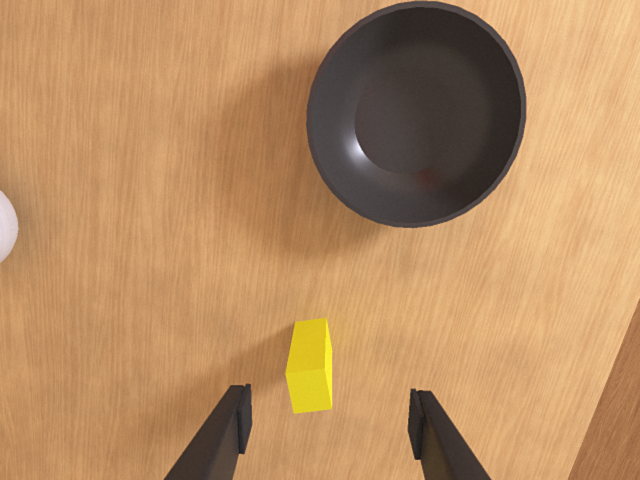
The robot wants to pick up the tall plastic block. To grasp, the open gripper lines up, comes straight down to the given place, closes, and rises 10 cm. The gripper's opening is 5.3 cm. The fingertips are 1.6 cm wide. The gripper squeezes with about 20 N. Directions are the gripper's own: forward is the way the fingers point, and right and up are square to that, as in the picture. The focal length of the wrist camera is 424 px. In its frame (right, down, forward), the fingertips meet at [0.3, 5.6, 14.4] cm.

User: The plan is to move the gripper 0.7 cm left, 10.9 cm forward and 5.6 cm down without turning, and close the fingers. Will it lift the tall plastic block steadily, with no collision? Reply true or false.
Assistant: true

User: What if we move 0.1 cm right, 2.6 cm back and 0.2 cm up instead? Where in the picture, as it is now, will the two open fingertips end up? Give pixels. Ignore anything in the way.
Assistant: [237, 456] and [429, 463]

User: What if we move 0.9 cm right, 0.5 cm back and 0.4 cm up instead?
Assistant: [276, 404] and [440, 409]

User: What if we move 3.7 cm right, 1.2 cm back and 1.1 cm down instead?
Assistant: [360, 461] and [529, 467]

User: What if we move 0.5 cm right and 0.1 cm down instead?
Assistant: [267, 406] and [424, 411]

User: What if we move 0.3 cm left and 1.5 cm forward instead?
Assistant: [251, 378] and [393, 382]

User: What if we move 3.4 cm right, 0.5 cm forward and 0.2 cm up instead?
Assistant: [351, 392] and [505, 396]
